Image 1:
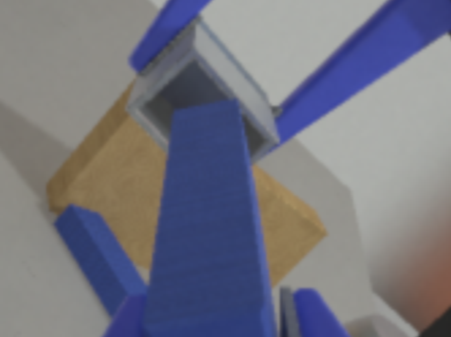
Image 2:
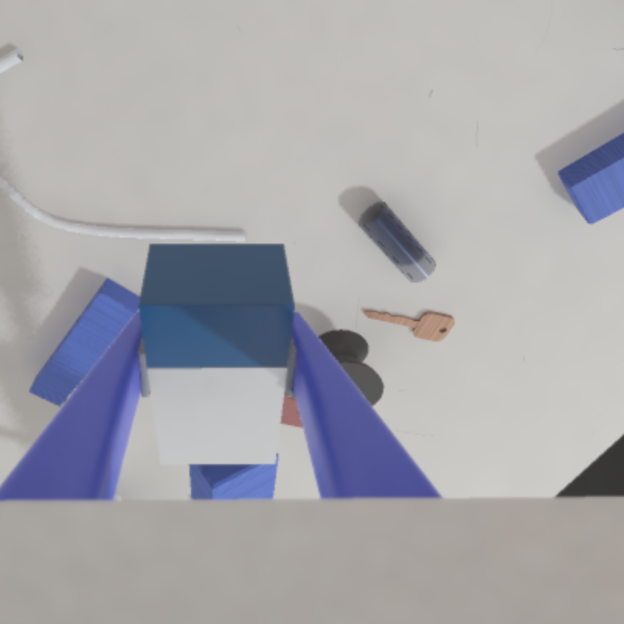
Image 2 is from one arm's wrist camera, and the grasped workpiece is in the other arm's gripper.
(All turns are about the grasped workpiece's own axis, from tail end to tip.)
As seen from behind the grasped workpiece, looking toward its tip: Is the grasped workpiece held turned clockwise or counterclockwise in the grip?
counterclockwise

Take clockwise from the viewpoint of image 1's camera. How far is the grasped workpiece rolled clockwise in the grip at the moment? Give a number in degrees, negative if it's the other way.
-10

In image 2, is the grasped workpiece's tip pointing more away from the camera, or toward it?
toward
